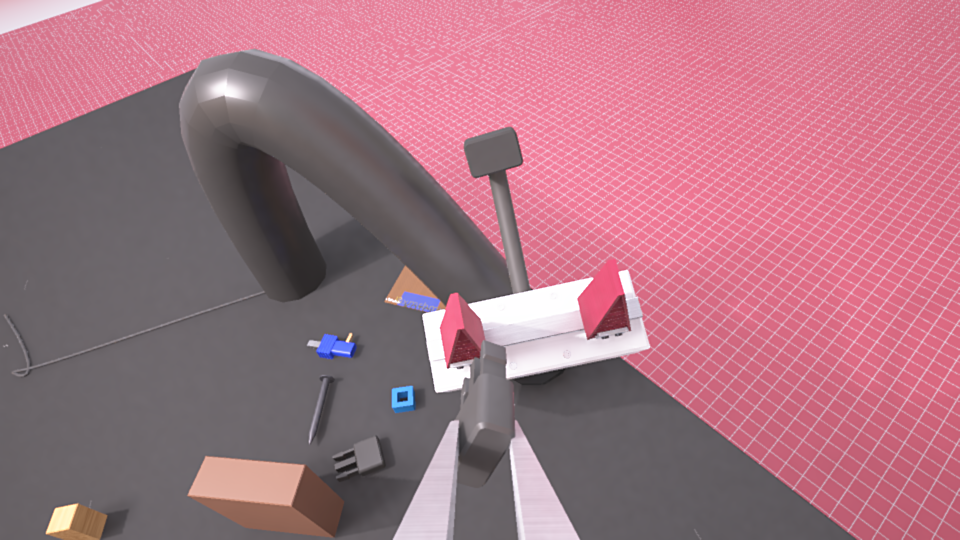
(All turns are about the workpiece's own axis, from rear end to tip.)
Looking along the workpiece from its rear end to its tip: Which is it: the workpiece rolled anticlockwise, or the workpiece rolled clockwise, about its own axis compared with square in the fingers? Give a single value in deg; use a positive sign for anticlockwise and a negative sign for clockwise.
-23
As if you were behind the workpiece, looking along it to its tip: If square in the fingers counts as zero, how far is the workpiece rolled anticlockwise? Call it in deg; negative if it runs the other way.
-23
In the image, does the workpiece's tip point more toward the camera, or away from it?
away
